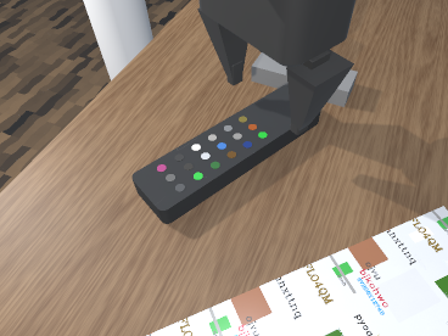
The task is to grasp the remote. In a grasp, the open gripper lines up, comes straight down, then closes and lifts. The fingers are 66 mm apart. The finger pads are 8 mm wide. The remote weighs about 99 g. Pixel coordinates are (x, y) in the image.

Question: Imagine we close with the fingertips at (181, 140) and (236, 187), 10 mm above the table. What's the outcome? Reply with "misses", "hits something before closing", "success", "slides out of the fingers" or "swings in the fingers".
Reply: success
